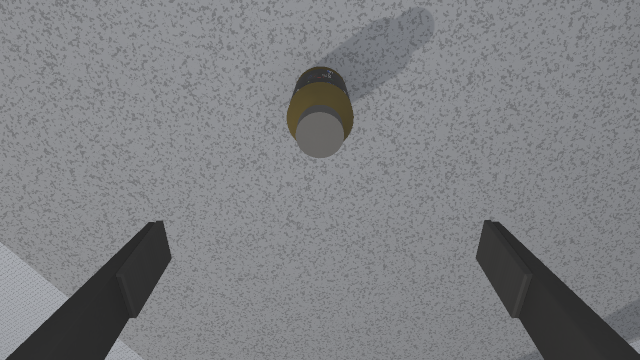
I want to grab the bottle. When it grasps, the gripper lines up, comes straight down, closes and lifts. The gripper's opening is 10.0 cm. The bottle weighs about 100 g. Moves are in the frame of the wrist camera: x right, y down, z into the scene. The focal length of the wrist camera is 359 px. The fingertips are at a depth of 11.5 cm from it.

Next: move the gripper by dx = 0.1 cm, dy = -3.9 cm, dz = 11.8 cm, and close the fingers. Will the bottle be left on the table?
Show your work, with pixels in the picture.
Open fingertips: (246, 149) and (399, 149)
Their height above the table: 8.8 cm
Way in: clear.
The fingers overlap it by 2.2 cm from their tips.
They meet a corner or a slope.
That's too steep for friction to hold.
Answer: Yes.
